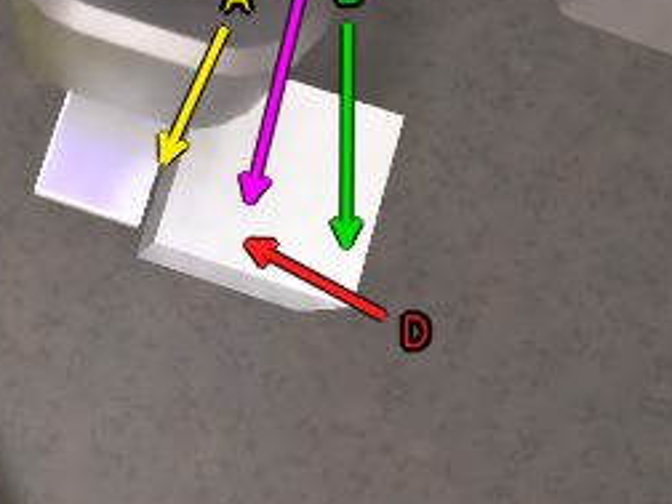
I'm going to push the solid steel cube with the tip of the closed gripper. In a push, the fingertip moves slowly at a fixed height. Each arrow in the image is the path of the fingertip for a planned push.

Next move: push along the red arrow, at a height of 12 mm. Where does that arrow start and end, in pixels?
From (382, 315) to (249, 243)

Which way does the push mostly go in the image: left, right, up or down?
left

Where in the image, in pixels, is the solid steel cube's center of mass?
(258, 192)

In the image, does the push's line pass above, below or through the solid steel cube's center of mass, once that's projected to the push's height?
Below it

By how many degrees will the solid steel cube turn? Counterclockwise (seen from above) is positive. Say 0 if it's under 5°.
-17
